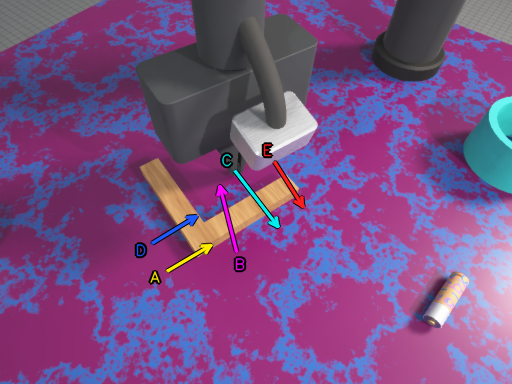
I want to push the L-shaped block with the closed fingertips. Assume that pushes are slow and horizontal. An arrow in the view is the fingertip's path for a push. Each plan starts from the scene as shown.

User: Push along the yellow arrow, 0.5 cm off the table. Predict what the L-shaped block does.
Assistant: It slides, and turns counterclockwise by about 15° (seen from above).

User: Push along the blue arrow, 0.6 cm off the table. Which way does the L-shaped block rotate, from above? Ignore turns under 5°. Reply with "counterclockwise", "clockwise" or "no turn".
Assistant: no turn
